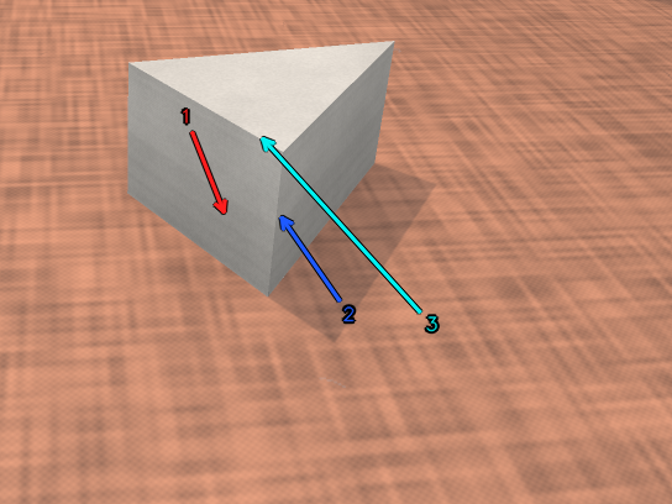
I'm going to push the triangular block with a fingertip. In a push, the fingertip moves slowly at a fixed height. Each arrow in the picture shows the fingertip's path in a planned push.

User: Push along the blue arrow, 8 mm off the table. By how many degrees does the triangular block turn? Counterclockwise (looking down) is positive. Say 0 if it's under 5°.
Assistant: -17
